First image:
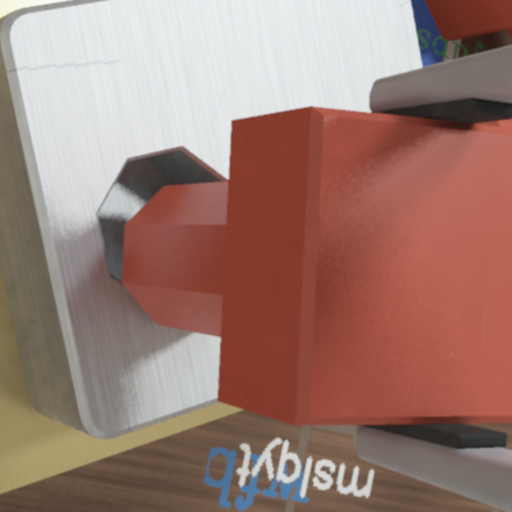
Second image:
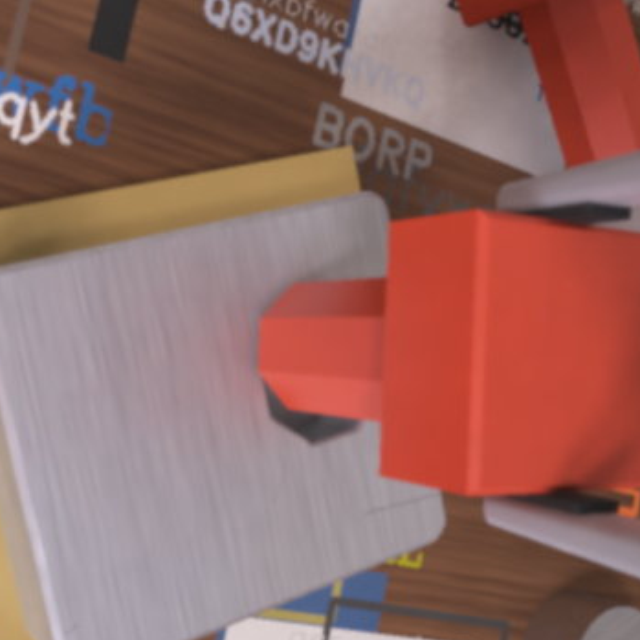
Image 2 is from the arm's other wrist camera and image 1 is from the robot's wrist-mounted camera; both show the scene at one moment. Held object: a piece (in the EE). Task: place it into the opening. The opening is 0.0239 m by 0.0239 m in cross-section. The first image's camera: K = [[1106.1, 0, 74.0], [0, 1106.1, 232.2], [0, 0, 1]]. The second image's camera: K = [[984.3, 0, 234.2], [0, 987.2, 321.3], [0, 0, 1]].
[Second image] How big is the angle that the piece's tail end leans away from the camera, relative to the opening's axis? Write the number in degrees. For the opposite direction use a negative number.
2.4
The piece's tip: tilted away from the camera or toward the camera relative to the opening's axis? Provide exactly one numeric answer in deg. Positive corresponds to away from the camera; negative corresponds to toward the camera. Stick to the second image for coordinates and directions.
-2.4
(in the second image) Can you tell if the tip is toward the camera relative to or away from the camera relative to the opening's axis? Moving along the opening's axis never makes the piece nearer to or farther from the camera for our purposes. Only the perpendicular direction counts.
toward
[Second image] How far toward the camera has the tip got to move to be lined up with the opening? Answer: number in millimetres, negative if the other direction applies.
-3.0
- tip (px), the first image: (186,256)
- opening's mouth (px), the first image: (170,226)
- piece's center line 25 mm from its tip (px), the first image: (266,261)
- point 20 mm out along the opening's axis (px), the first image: (235,226)
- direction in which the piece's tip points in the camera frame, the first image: [-0.36, -0.01, 0.93]
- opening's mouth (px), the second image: (323,373)
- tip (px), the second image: (312,347)
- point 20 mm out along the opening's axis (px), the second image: (386,379)
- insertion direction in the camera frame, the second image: [-0.44, 0.00, 0.90]
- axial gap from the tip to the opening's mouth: 0.6 mm
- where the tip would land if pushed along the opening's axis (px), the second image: (310,346)
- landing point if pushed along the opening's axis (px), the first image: (184,256)
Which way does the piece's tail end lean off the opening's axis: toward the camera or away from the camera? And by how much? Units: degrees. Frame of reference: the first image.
toward, 2.4°
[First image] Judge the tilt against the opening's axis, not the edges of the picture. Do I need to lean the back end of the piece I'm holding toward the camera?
No.
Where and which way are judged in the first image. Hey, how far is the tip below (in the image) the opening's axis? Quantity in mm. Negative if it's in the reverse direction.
4.8
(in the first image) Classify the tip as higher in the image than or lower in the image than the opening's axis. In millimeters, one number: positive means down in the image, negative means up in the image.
4.8
